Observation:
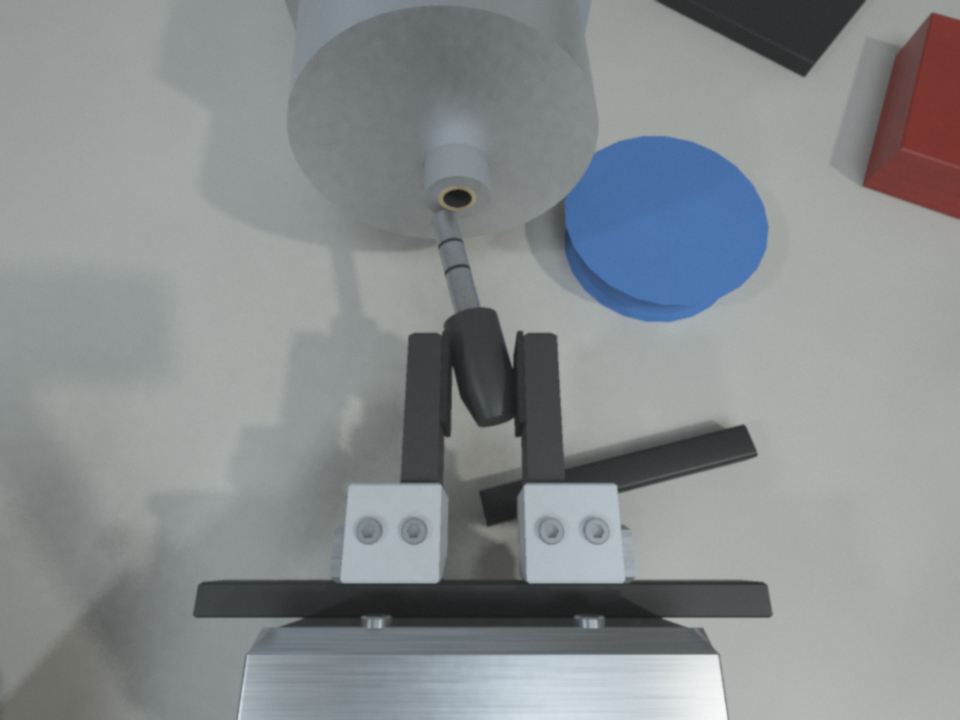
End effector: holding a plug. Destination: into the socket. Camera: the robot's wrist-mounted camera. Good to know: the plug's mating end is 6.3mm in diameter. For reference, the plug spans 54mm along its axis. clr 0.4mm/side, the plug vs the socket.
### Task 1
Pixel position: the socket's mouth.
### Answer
(457, 198)
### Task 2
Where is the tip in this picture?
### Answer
(443, 215)
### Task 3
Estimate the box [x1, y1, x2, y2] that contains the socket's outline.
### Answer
[442, 189, 472, 207]
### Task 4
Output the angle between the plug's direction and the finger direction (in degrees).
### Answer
13.8 deg
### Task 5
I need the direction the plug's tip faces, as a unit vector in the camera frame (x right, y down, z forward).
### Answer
[-0.24, -0.91, 0.35]
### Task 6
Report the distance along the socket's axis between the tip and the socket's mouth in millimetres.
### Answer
0.6 mm
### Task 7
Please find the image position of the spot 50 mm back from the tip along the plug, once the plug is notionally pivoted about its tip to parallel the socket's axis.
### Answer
(448, 408)
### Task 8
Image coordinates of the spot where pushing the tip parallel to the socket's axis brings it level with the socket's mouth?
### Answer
(442, 213)
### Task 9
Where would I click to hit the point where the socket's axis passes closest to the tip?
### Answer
(457, 200)
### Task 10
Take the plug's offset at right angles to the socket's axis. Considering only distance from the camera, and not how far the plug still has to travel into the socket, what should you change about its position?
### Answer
Move it closer to the camera
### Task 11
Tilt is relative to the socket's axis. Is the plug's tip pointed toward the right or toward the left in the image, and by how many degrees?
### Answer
Toward the left, 10.9°
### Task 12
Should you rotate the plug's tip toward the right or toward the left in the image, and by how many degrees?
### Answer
Toward the right, 10.9°
